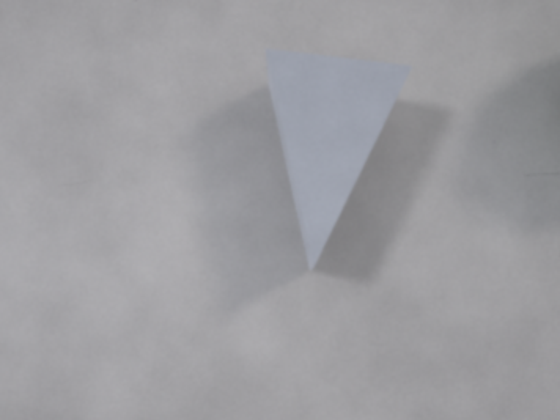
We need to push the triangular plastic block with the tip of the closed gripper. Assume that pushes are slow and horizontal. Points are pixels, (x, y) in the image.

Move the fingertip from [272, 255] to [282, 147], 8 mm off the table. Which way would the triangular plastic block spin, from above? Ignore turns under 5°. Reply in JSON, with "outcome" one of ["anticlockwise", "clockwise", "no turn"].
{"outcome": "no turn"}
